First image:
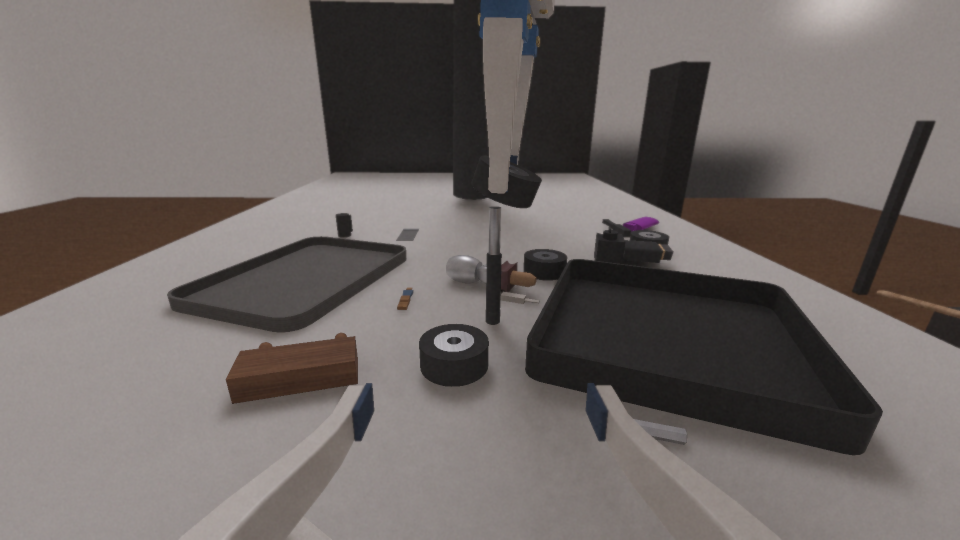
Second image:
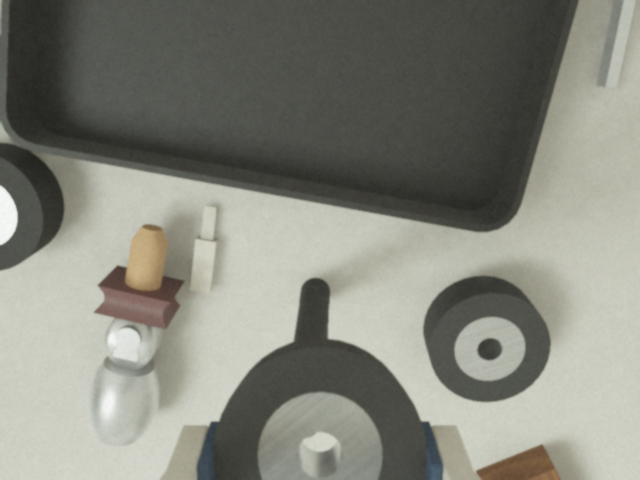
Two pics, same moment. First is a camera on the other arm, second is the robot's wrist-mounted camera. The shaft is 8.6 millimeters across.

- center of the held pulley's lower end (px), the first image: (501, 194)
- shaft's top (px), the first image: (495, 207)
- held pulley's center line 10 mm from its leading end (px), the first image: (506, 181)
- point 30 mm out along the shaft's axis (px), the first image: (496, 163)
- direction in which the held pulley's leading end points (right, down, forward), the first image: [-0.33, 0.84, 0.43]
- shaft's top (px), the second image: (302, 424)
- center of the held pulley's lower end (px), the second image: (319, 431)
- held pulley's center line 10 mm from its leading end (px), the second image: (319, 443)
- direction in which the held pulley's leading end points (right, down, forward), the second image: [-0.01, 0.05, 1.00]
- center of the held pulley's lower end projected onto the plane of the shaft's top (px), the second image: (320, 408)
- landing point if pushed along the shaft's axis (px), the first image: (500, 209)

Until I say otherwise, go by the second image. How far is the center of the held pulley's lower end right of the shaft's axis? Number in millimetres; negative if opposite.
4.2

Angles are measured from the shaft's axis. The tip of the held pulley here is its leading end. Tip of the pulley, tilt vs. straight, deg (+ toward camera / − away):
-19.7°

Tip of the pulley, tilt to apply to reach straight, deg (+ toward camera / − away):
19.7°

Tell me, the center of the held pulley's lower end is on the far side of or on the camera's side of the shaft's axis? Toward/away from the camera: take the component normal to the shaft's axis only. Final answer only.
camera's side
